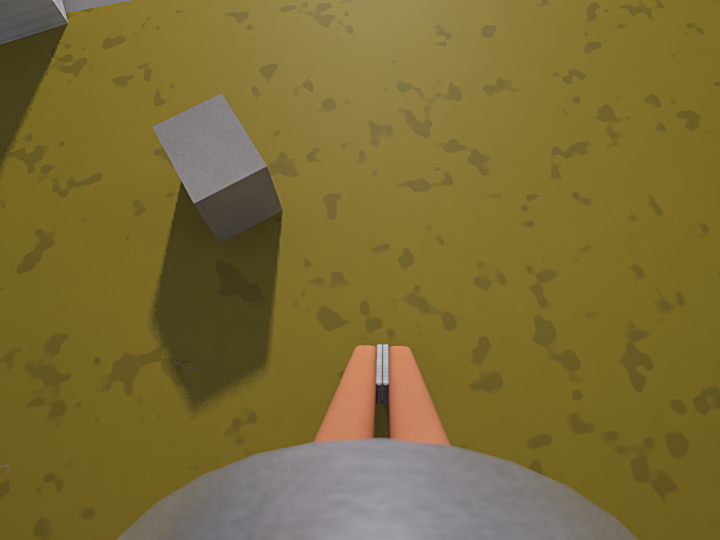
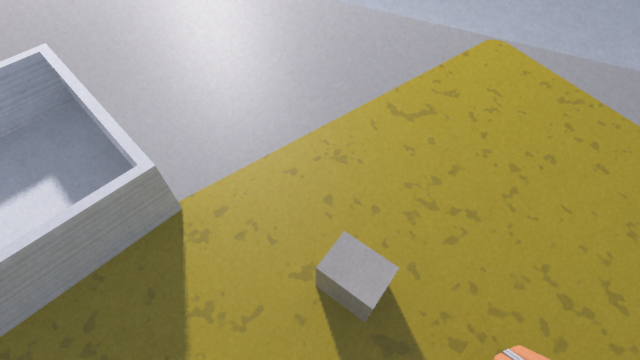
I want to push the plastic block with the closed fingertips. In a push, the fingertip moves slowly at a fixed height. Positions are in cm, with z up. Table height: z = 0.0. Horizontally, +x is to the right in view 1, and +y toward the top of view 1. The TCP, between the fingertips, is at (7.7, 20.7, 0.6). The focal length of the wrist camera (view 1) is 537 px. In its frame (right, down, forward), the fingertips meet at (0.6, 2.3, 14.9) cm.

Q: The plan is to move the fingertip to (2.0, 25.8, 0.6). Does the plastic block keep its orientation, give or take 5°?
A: No
